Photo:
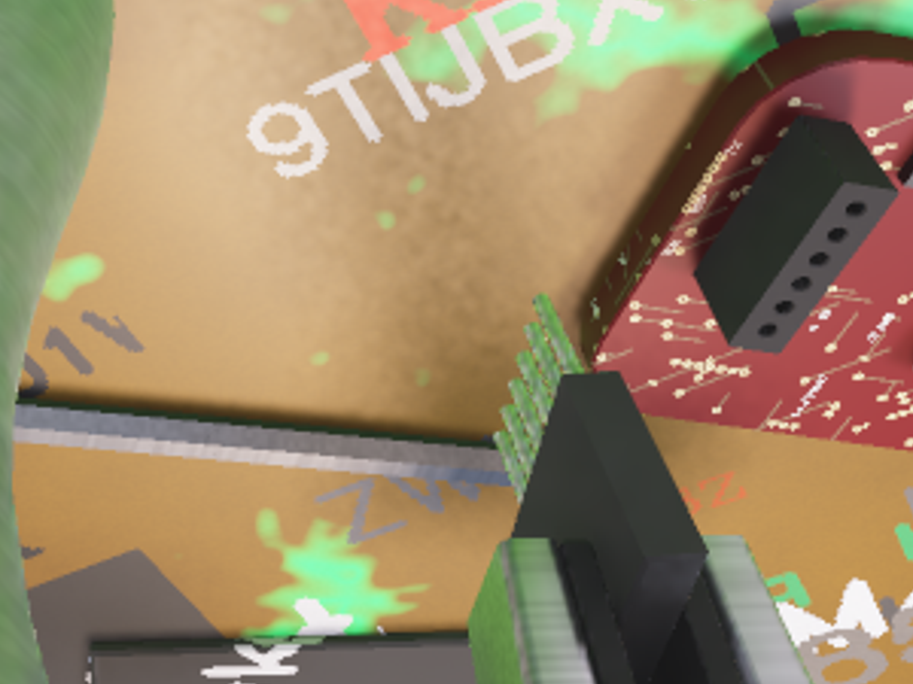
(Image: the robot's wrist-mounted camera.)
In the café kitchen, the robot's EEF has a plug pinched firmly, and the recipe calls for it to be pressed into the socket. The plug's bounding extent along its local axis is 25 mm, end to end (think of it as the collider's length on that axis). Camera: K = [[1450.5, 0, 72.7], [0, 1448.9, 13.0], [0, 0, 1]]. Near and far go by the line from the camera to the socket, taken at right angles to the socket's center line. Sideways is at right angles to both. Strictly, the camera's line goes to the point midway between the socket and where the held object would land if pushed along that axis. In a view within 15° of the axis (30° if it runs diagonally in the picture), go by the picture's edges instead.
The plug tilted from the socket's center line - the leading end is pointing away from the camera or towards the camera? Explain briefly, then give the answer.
Leading end at (520, 370)
20 mm back along its center line: (611, 582)
If it were straight, that would be at (594, 581)
The difference has a component of 7.1 px away from the camera
At about 7.95 px/mm, that's 7.1 / 7.95 = 0.9 mm
Its rear end leans asin(0.9 / 20) = 3° that way, so its leading end points towards the camera
So: towards
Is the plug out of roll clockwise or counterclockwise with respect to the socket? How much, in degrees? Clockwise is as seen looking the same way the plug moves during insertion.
counterclockwise, 12 degrees
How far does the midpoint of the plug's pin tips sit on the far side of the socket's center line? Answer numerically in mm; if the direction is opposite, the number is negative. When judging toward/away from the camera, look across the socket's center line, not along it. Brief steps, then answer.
Leading end at (520, 370), socket at (810, 272)
Gap along the axis ≈ 20.1 mm
Pushed straight in, it lands at (462, 207)
Its miss has a component of 185.9 px towards the camera
Scale that way ≈ 6.97 px/mm
Offset = 185.9 / 6.97 = 26.7 mm
So: -26.7
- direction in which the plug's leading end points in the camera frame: [-0.09, -0.59, 0.80]
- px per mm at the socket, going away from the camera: 6.5
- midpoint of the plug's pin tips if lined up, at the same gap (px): (908, 435)
